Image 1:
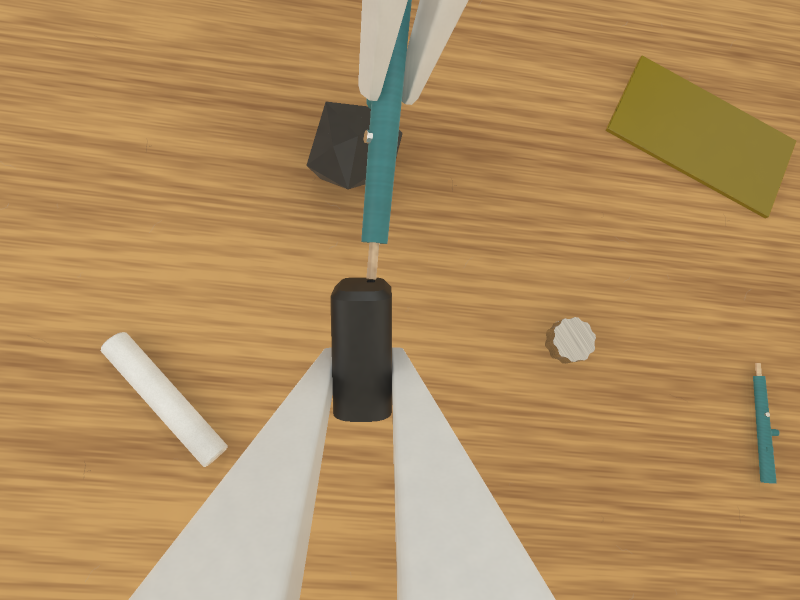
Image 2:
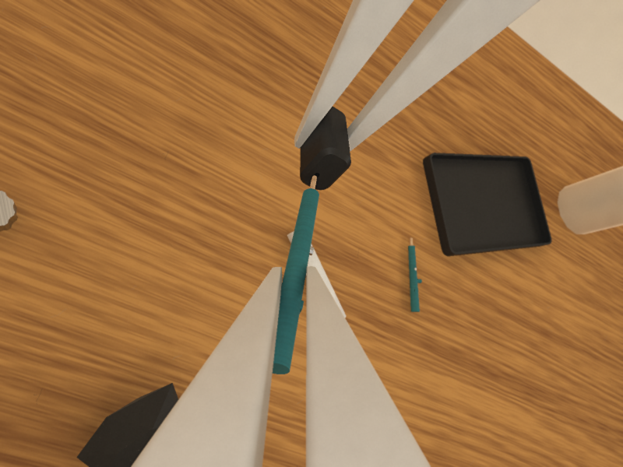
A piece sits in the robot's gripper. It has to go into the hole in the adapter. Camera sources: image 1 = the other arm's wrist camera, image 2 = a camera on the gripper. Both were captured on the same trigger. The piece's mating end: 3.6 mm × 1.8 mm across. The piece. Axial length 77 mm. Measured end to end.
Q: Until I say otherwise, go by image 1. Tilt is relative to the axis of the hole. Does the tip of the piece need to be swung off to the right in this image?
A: Yes.
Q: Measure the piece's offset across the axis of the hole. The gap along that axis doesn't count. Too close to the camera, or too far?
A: Too far.
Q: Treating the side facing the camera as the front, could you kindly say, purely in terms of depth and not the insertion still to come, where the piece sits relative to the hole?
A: Behind it
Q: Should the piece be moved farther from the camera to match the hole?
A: No
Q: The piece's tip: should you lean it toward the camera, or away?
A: away
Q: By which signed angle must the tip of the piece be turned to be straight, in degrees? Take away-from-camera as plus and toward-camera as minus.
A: +8.8°
